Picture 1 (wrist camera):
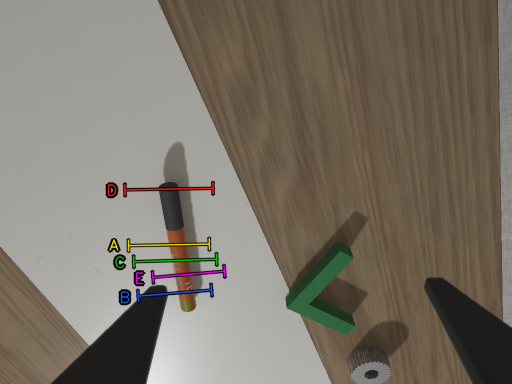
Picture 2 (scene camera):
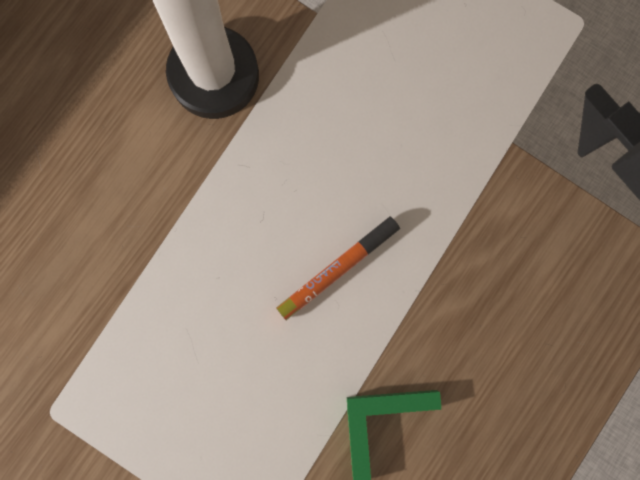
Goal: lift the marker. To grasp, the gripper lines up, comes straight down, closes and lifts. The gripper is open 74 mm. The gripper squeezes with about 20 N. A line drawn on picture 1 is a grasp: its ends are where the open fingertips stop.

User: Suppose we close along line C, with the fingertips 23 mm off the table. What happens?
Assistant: The fingers miss it, and close on air.
